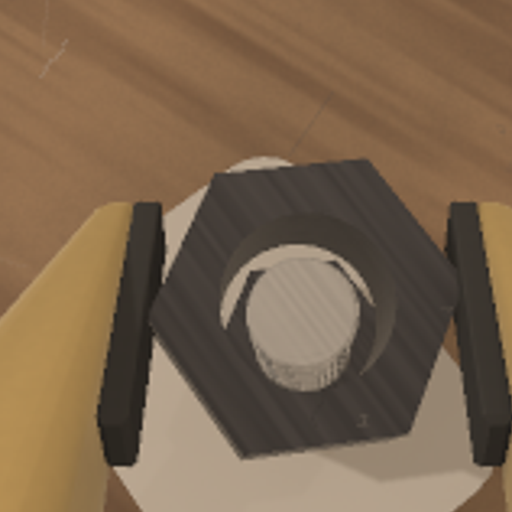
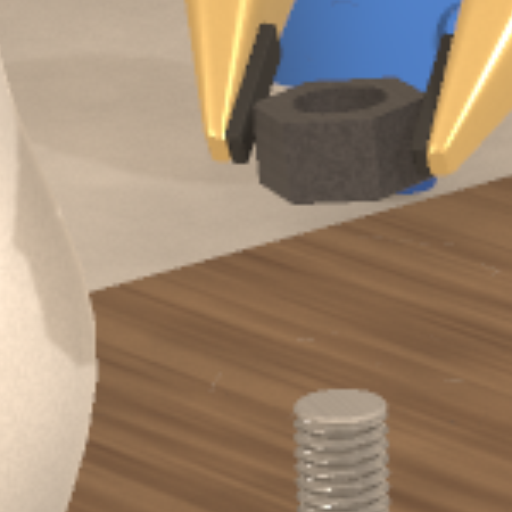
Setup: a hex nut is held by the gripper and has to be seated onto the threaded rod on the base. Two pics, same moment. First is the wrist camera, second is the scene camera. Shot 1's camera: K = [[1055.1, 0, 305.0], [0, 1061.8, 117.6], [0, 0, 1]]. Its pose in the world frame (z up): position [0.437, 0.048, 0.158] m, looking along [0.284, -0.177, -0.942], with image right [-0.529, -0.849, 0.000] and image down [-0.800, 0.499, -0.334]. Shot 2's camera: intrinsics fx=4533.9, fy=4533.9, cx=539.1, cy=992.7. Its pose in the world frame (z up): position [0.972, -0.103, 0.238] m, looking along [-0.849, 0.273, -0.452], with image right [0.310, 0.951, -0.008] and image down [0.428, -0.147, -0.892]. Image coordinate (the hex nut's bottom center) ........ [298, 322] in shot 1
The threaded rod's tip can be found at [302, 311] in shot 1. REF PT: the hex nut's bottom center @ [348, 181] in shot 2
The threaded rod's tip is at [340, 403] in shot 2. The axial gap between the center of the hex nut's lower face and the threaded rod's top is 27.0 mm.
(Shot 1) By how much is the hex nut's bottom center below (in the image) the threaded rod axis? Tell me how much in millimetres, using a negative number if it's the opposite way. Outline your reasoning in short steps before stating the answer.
Bottom at [298, 322], threaded rod at [302, 311]
Gap along the axis ≈ 27.0 mm
Pushed straight on, it lands at [300, 362]
Its miss has a component of 51.8 px down in the image
Scale that way ≈ 9.89 px/mm
Offset = 51.8 / 9.89 = 5.2 mm
Answer: 5.2

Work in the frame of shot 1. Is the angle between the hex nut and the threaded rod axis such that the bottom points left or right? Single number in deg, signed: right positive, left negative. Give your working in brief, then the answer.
Bottom at [298, 322]
10 mm back along its center line: [308, 300]
If it were straight, that would be at [297, 299]
The difference has a component of 10.9 px right
At about 14.48 px/mm, that's 10.9 / 14.48 = 0.8 mm
Its rear end leans asin(0.8 / 10) = 5° that way, so its bottom points left
Answer: -5

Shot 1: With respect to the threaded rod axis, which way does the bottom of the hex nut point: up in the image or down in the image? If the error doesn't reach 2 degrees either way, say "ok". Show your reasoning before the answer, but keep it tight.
Bottom at [298, 322]
10 mm back along its center line: [308, 300]
If it were straight, that would be at [297, 299]
The difference has a component of 0.0 px down in the image
At about 14.57 px/mm, that's 0.0 / 14.57 = 0.0 mm
Its rear end leans asin(0.0 / 10) = 0° that way
Answer: ok
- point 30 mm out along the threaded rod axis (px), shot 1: [301, 247]
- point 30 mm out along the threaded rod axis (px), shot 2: [333, 169]
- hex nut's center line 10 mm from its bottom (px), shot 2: [339, 101]
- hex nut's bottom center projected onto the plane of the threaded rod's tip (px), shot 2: [353, 389]

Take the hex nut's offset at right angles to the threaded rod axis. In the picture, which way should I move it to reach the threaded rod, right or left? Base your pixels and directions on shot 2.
left

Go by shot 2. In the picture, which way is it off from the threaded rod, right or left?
right
